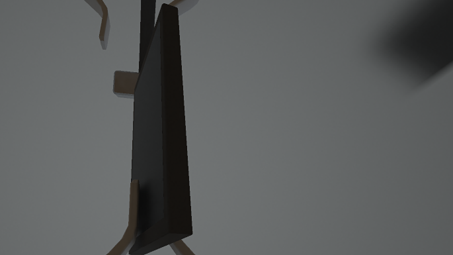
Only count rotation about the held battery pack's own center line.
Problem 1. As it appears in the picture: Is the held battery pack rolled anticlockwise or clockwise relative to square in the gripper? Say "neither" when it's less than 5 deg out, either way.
Clockwise

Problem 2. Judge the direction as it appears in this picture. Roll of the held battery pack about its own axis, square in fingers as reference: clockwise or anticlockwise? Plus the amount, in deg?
Clockwise, 17 deg

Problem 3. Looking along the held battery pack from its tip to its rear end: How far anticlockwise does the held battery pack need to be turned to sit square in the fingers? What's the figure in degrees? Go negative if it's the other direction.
-17

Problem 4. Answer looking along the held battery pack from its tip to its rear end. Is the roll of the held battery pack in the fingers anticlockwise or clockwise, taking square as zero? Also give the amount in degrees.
Anticlockwise, 17 deg
